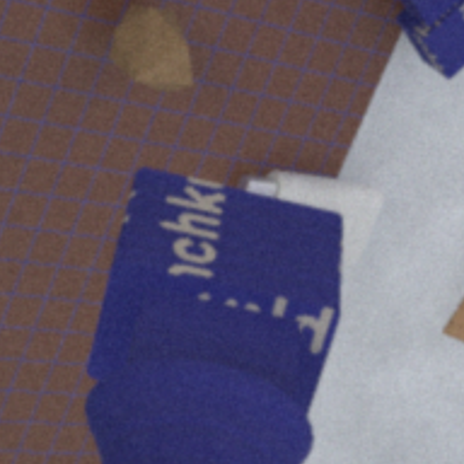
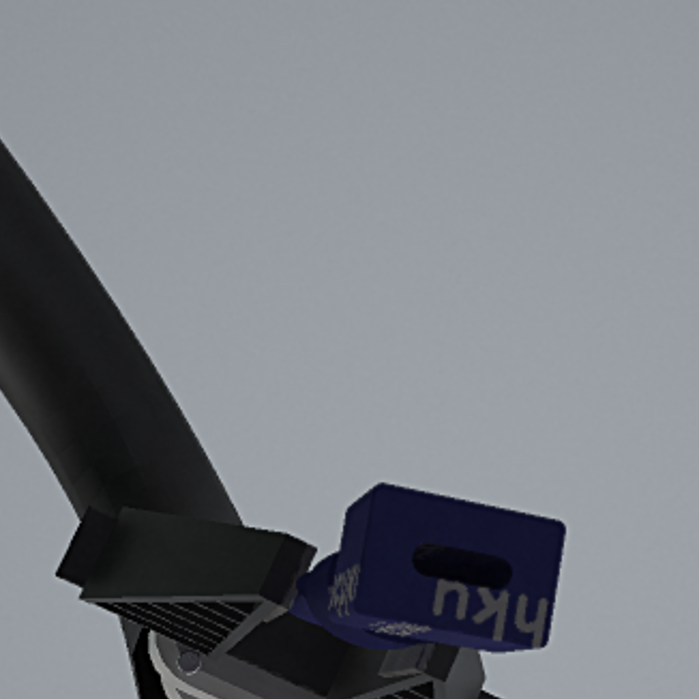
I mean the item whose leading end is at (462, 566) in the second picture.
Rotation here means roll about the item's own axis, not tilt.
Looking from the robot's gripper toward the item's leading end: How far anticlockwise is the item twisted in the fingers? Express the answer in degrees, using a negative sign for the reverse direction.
-14.7

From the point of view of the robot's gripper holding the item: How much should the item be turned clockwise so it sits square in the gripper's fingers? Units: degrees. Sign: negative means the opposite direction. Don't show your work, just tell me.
-14.7

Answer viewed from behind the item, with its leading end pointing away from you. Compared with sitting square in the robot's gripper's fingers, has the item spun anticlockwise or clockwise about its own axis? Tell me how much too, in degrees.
Clockwise, 14.7°

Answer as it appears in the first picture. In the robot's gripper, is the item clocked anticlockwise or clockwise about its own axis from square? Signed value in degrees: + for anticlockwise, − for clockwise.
-14.7
